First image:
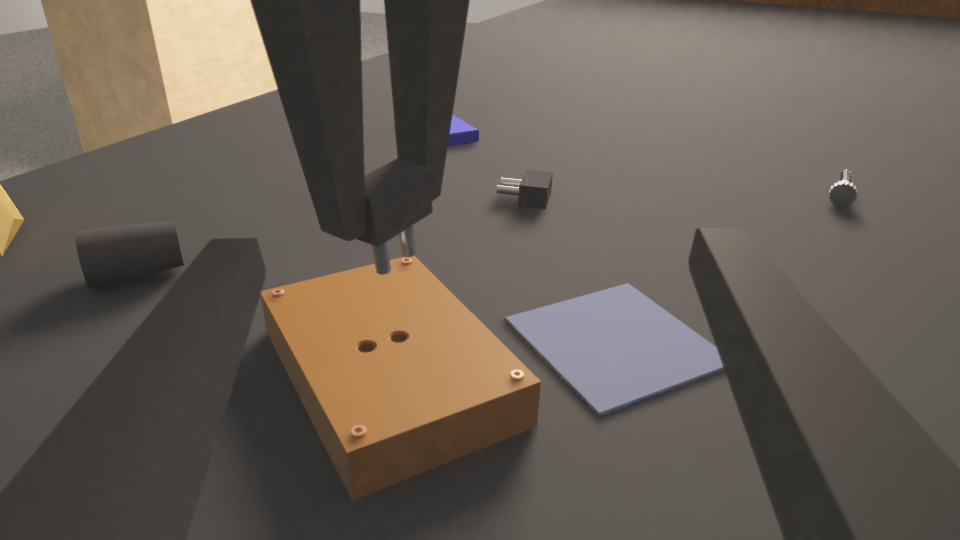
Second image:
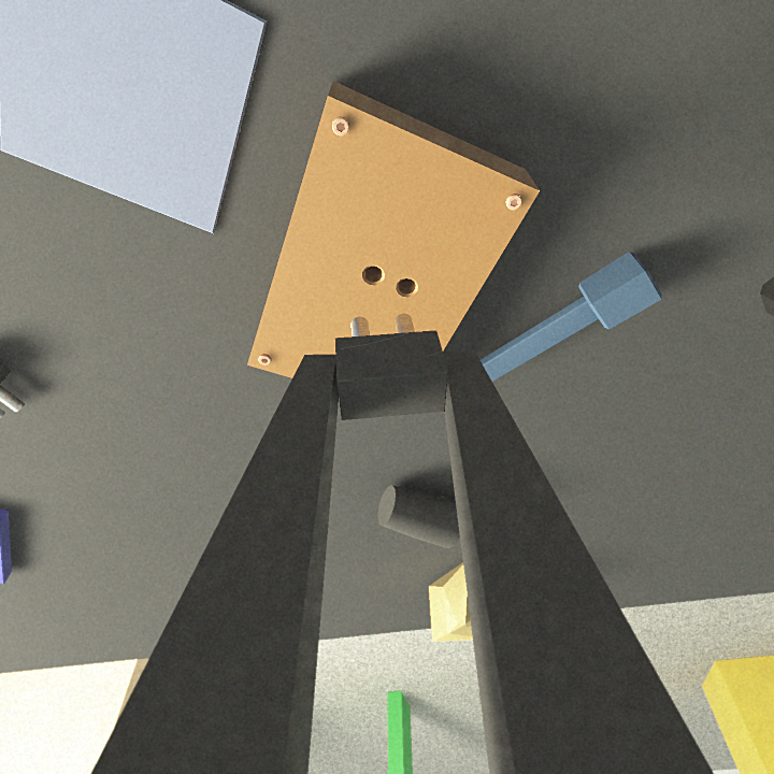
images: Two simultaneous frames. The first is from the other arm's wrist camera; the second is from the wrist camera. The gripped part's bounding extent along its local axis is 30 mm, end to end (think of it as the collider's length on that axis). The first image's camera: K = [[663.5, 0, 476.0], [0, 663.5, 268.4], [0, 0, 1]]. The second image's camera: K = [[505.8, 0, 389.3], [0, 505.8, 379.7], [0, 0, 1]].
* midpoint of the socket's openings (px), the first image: (382, 341)
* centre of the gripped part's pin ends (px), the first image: (396, 261)
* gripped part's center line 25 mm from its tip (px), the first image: (385, 191)
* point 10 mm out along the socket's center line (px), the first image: (381, 317)
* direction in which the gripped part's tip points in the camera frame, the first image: [0.06, 0.84, 0.53]
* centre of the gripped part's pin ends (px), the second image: (381, 322)
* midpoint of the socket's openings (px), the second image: (390, 281)
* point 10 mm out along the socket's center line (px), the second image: (390, 297)
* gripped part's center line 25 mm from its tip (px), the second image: (391, 384)
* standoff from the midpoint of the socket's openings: 32.0 mm
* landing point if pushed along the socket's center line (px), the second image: (381, 265)
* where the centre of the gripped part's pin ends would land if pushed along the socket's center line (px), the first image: (400, 343)

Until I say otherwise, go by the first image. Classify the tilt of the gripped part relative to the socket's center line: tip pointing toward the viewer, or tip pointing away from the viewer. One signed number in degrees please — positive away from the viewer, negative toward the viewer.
+2

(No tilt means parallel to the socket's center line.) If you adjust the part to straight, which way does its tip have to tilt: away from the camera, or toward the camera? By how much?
Toward the camera, 2 degrees

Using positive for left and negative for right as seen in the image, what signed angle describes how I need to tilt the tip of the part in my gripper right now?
5°

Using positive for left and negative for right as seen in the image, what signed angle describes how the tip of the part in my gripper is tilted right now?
-5°

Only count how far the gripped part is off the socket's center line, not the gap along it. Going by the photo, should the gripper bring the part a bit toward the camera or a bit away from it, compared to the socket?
A bit away from the camera, 2.1 mm.

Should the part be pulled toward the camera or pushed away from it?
pushed

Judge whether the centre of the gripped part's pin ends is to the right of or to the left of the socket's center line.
right

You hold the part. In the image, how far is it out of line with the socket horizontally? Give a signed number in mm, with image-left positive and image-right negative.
-6.0 mm

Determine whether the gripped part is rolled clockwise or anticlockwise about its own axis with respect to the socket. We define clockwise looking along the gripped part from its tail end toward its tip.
anticlockwise

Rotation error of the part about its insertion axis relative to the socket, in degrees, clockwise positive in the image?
-24

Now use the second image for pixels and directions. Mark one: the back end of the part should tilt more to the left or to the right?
left
